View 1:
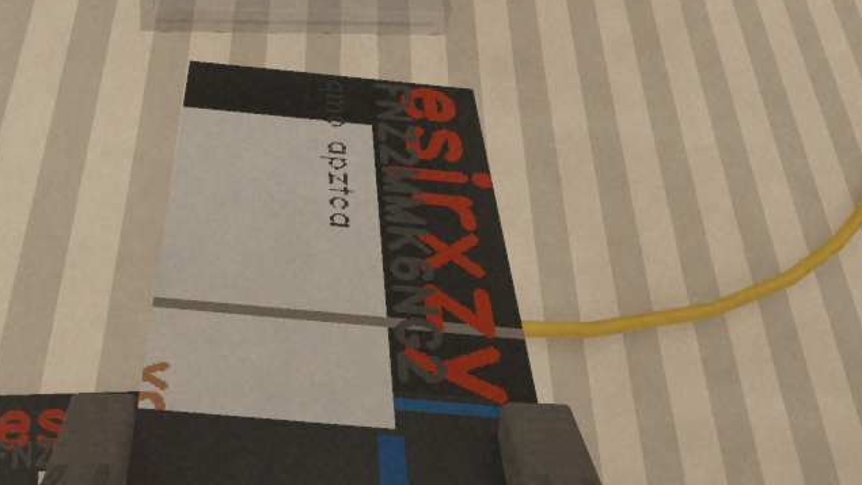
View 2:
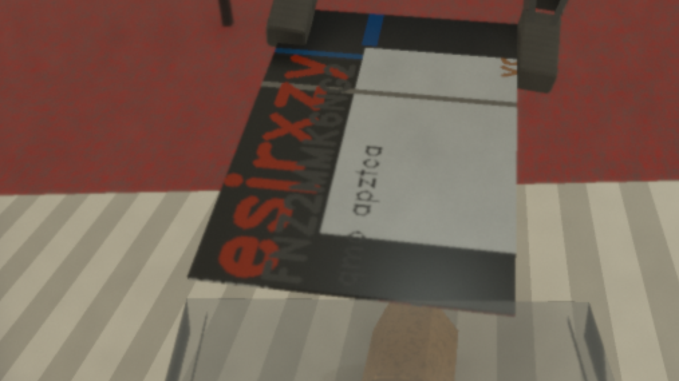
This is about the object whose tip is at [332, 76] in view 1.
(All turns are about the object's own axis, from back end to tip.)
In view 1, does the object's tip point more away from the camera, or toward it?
Away
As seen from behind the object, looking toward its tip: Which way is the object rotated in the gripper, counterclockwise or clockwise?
Clockwise
